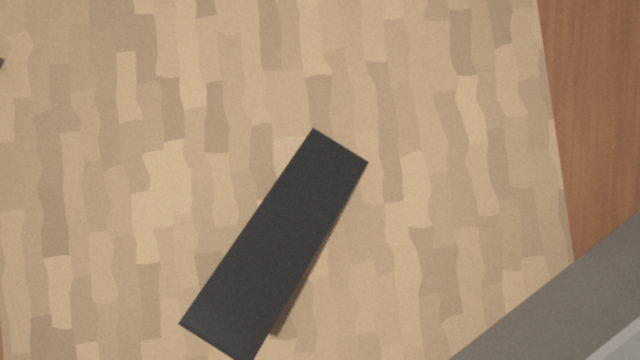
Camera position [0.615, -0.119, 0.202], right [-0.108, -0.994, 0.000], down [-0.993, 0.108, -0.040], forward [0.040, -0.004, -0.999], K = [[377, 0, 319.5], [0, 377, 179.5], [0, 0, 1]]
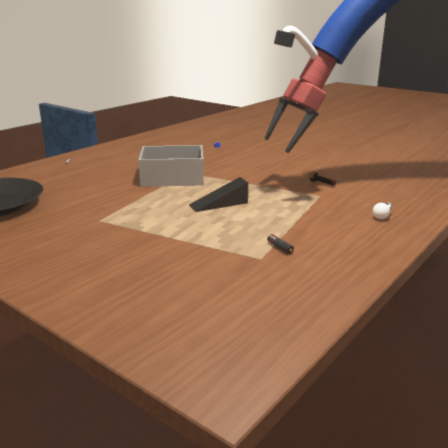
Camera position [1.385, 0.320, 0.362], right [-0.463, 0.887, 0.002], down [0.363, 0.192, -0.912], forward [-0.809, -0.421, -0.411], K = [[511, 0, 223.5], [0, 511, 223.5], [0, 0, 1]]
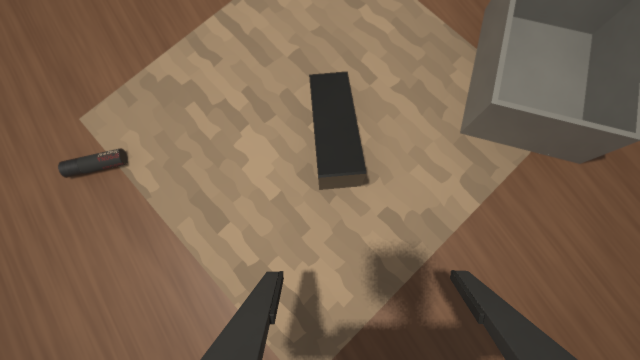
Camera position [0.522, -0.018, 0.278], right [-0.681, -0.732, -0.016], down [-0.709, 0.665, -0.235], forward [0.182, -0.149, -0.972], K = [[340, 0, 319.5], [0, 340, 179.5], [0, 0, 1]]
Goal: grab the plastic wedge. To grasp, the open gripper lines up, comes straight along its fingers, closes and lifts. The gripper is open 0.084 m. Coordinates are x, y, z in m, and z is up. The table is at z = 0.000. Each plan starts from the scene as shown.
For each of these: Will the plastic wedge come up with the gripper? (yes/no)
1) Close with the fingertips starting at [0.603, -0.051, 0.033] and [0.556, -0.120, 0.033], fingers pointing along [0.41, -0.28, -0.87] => no
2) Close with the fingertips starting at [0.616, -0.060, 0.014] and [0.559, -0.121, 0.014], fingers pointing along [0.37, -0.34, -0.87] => yes
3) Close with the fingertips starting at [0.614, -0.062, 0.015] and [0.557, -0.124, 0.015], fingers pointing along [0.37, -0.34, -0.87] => yes
